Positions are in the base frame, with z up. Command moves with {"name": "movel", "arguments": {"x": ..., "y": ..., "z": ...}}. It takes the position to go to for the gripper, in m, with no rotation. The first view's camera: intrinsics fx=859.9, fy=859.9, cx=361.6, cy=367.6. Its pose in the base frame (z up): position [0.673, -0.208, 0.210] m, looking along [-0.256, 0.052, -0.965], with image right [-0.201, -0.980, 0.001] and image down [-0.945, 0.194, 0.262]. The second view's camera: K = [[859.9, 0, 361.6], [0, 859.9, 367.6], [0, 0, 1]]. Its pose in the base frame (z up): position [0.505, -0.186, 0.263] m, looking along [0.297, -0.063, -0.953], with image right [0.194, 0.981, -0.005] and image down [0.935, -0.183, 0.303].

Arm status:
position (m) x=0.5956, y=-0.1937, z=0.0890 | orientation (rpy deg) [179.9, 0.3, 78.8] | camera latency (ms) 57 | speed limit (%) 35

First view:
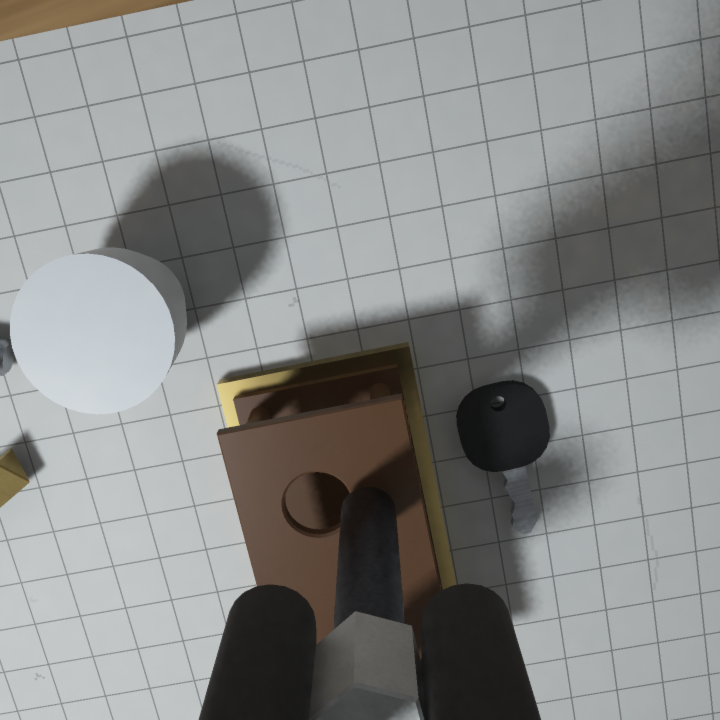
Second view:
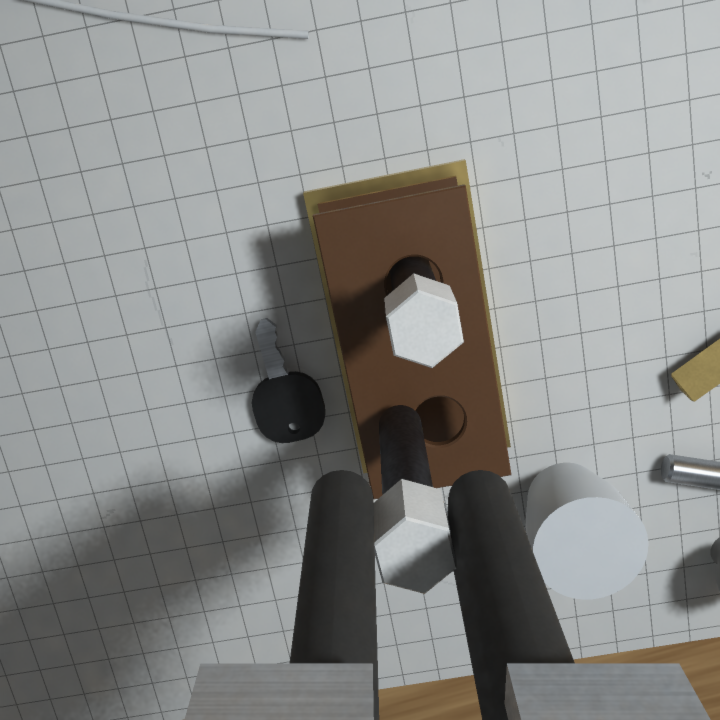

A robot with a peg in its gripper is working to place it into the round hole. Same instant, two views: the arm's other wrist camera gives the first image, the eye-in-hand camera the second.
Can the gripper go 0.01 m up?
{"name": "movel", "arguments": {"x": 0.5956, "y": -0.1937, "z": 0.0990}}
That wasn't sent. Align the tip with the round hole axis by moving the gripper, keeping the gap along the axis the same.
{"name": "movel", "arguments": {"x": 0.5981, "y": -0.1827, "z": 0.0890}}
